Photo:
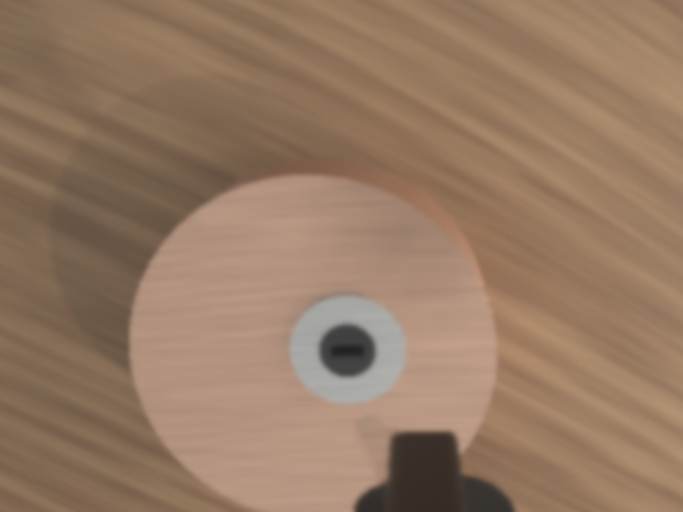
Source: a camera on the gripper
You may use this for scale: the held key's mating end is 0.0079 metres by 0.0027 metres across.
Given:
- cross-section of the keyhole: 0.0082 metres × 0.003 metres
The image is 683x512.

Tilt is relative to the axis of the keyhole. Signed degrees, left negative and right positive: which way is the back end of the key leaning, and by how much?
+15°

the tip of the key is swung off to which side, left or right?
left

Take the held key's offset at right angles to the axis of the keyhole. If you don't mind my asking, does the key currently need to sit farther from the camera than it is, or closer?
farther

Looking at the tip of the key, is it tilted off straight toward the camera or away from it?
Away

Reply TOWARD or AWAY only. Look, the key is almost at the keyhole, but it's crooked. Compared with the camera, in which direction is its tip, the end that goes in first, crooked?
AWAY
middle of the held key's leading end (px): (370, 421)
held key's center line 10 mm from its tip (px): (383, 441)
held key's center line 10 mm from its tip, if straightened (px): (367, 446)
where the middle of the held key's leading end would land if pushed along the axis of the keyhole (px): (378, 348)
